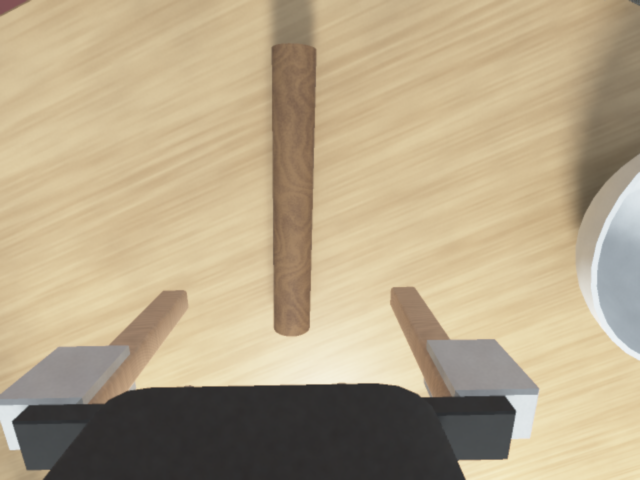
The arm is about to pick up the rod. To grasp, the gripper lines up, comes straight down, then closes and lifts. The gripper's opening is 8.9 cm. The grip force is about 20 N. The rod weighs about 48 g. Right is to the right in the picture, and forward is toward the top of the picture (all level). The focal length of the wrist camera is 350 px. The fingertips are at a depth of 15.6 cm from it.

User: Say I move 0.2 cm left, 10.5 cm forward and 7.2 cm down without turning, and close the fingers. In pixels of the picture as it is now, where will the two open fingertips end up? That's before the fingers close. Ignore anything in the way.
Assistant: (210, 69) and (369, 68)

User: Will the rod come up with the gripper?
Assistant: Yes

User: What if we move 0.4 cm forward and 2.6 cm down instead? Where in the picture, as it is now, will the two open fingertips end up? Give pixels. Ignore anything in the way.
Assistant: (205, 269) and (379, 266)

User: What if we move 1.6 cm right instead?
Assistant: (225, 299) and (425, 295)

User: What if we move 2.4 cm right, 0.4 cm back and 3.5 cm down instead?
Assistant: (257, 276) and (420, 274)

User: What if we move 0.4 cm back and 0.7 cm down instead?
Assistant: (195, 299) and (386, 296)

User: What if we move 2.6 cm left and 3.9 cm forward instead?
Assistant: (116, 211) and (333, 209)

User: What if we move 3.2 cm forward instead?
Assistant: (181, 229) and (393, 226)

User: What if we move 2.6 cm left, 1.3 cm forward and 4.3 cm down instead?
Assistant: (165, 243) and (327, 241)
